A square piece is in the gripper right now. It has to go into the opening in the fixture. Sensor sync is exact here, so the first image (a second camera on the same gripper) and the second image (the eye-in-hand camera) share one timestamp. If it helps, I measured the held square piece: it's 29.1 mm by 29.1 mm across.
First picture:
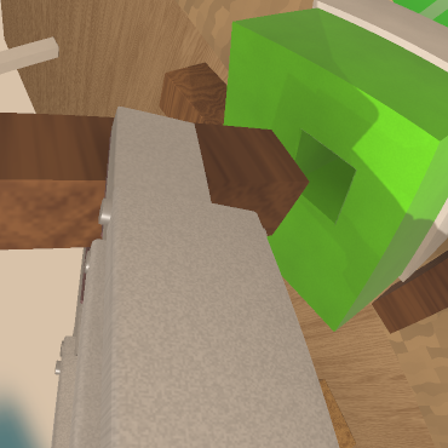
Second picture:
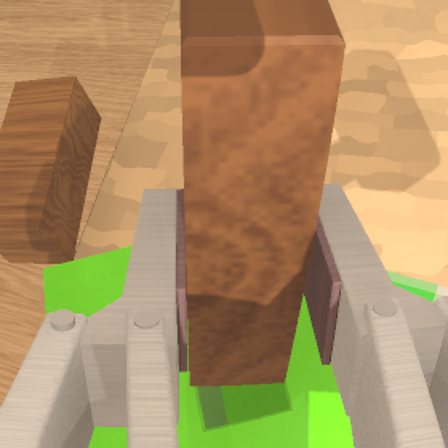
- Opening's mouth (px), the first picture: (318, 178)
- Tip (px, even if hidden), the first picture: (274, 182)
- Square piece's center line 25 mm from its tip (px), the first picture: (221, 182)
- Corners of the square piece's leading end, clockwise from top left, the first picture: (274, 134), (308, 181), (274, 231), (246, 183)
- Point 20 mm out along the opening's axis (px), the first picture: (285, 195)
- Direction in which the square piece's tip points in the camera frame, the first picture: [0.93, 0.01, 0.36]
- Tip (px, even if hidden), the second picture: (234, 347)
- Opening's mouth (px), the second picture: (238, 379)
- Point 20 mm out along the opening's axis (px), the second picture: (226, 366)
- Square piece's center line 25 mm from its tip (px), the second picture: (237, 304)
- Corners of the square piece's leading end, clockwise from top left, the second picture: (191, 315), (271, 312), (280, 381), (193, 385)
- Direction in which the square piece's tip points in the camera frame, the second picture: [0.00, 0.83, 0.56]
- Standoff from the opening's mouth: 23 mm
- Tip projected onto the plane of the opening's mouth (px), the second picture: (247, 364)
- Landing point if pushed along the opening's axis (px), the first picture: (312, 163)
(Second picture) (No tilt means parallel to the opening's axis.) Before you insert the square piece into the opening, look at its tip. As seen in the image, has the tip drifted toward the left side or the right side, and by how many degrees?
The left side, 14 degrees
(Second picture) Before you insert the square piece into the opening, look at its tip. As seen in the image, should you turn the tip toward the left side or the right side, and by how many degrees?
The right side, 14 degrees
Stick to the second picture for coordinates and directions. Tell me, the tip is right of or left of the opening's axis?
Right
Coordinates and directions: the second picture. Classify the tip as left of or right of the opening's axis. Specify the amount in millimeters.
Right, 3 mm
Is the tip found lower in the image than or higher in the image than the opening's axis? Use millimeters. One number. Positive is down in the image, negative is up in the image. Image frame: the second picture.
-5
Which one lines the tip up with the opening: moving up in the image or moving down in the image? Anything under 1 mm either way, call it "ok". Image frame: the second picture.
Down
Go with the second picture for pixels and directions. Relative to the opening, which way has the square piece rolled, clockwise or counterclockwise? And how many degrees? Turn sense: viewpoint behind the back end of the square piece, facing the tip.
Clockwise, 7 degrees
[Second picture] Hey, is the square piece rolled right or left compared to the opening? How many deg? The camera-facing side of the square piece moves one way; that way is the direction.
Left, 7 degrees
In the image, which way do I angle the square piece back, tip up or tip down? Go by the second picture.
Tip up
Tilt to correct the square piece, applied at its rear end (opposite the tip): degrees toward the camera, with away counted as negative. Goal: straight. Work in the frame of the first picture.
-7°
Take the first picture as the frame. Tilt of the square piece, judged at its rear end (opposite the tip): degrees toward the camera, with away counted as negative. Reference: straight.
7°
